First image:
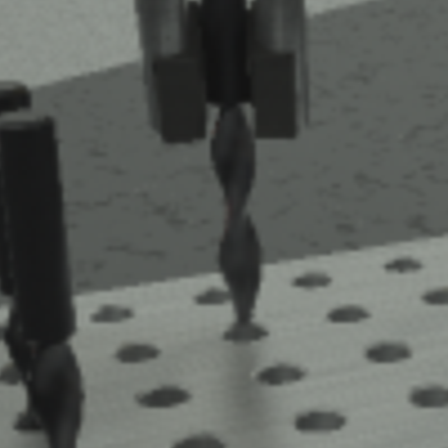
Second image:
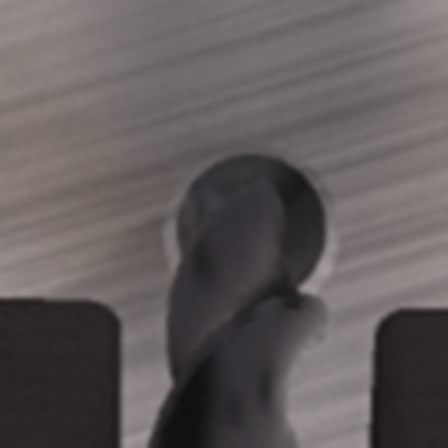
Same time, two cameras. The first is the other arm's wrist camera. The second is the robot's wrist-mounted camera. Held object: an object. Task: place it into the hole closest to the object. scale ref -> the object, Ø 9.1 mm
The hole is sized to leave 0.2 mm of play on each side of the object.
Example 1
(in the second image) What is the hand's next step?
It's lined up and straight, so guide it straight in.
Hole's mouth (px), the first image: (245, 331)
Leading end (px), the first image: (244, 317)
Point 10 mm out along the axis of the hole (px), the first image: (242, 287)
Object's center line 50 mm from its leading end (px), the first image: (228, 82)
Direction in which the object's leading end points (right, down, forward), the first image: [0.00, 0.94, 0.34]
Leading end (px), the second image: (251, 252)
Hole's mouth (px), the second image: (251, 232)
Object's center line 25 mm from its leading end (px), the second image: (247, 411)
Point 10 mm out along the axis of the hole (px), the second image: (250, 284)
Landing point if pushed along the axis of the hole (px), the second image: (251, 236)
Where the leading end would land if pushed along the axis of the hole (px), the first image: (245, 332)
